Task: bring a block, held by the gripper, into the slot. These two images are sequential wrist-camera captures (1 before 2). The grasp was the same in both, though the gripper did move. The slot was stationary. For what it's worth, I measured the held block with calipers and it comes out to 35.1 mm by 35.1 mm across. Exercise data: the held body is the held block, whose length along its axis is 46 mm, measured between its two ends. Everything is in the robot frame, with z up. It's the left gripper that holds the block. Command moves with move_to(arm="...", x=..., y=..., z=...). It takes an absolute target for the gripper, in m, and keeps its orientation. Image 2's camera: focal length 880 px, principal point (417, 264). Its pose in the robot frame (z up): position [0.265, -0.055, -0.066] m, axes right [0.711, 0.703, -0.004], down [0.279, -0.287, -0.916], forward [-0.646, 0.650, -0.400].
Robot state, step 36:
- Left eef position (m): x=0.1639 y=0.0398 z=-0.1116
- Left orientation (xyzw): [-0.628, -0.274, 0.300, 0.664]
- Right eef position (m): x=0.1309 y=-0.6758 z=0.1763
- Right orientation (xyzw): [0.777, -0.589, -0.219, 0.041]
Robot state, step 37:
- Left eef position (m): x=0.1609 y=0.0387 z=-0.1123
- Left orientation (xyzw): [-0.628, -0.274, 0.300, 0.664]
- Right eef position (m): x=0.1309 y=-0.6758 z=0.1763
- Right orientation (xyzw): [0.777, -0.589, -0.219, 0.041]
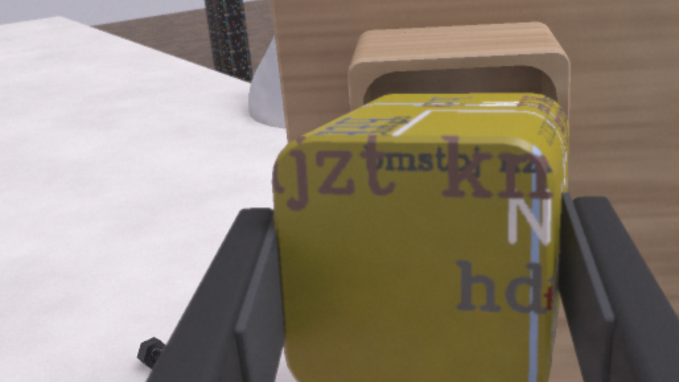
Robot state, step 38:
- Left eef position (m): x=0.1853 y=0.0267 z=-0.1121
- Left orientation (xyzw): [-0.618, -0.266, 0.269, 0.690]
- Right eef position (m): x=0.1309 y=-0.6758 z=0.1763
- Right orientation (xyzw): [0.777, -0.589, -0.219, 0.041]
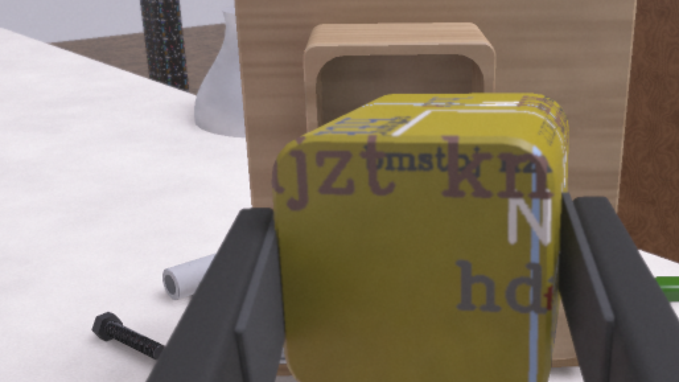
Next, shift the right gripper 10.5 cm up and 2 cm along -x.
move_to(arm="right", x=0.1109, y=-0.6758, z=0.2813)
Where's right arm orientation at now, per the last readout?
[0.777, -0.589, -0.219, 0.041]
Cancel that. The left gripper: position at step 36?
x=0.1639 y=0.0398 z=-0.1116
